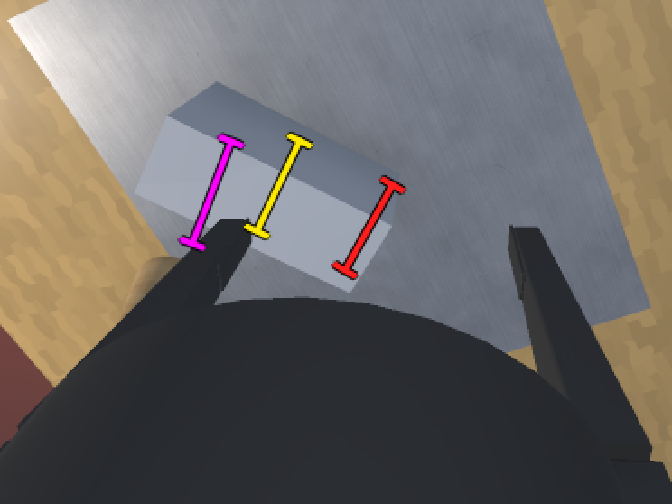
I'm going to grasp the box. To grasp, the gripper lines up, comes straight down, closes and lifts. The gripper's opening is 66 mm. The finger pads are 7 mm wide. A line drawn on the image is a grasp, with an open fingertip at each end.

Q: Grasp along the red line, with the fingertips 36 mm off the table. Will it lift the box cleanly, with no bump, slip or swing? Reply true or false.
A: true
